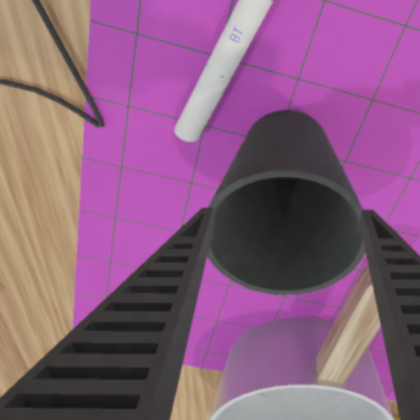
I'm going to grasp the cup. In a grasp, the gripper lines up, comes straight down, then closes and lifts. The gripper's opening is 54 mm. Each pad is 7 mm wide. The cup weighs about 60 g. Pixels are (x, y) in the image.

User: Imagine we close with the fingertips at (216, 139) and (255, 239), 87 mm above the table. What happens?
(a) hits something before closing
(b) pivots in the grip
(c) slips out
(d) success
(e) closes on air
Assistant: e
